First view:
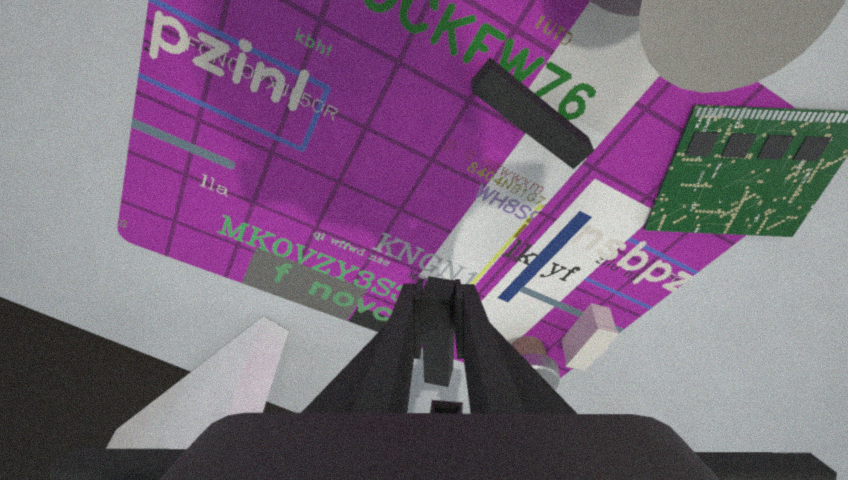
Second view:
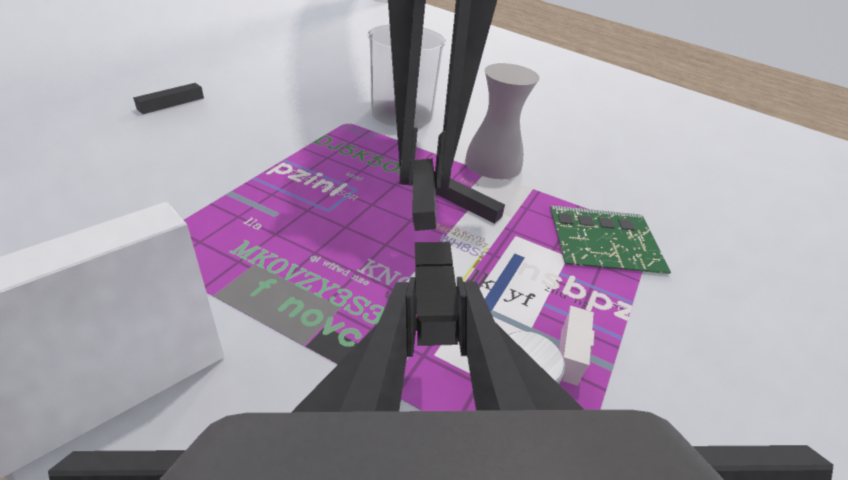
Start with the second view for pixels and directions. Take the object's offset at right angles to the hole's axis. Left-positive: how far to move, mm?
-2.4 mm
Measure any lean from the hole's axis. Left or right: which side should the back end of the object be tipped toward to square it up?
Left
